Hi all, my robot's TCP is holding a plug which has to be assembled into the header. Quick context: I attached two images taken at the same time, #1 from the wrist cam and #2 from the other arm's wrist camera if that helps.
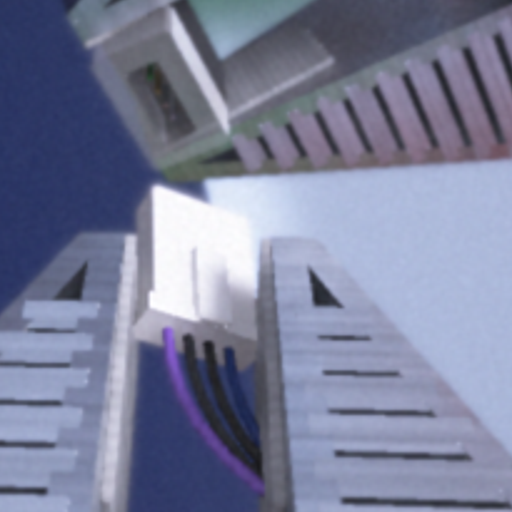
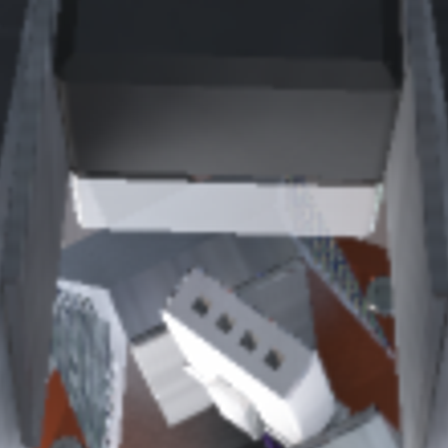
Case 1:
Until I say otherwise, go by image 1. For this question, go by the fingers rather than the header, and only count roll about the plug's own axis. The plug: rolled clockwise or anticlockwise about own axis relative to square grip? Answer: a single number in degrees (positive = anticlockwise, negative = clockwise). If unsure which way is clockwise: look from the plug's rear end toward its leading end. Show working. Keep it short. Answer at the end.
Across its leading end, its midline runs from (144, 196) to (238, 230)
Square in the fingers, that would run from (138, 215) to (245, 213)
So it's rolled about 28° clockwise
So: -28

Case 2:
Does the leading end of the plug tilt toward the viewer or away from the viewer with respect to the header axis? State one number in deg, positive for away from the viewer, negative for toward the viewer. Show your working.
Leading end at (192, 214)
10 mm back along its center line: (195, 276)
If it were straight, that would be at (192, 267)
The difference has a component of 10.5 px away from the viewer
At about 6.76 px/mm, that's 10.5 / 6.76 = 1.6 mm
Its rear end leans asin(1.6 / 10) = 9° that way, so its leading end points toward the viewer
So: -9

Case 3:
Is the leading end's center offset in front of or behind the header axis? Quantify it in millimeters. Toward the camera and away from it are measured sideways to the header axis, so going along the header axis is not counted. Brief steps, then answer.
Image 1: leading end at (192, 214), header at (161, 103)
Image 2: leading end at (237, 332), header at (226, 145)
Let g be the gap along the axis, d the offset away from image 1's camera, and s the offset to the right in image 1
s ≈ 4.2 mm
In image 1 it looks 13.3 mm out along the axis: 0.51 g + 0.86 d - 0.02 s = 13.3
In image 2 it looks 14.8 mm out along the axis: 0.4 g - 0.41 d + 0.82 s = 14.8
Solving: g = 27.6 mm, d = -0.8 mm
So: In front, 0.8 mm

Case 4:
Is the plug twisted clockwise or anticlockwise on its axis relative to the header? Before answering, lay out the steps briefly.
Across its leading end, its midline runs from (144, 196) to (238, 230)
Matched to the header, that would run from (168, 180) to (214, 246)
So it's rolled about 36° anticlockwise
So: Anticlockwise
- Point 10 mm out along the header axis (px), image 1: (160, 140)
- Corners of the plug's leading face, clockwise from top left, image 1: (153, 183), (248, 218), (227, 242), (134, 209)
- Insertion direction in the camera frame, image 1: [0.02, -0.54, 0.84]
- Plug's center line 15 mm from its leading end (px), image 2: (261, 379)
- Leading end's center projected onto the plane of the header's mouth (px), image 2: (242, 201)
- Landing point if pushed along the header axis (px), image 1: (190, 99)

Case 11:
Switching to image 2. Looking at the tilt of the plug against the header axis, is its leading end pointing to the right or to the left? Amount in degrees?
Left, 9°

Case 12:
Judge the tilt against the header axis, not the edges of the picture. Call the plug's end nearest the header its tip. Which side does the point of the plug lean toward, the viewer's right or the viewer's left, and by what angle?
The viewer's left, 9°
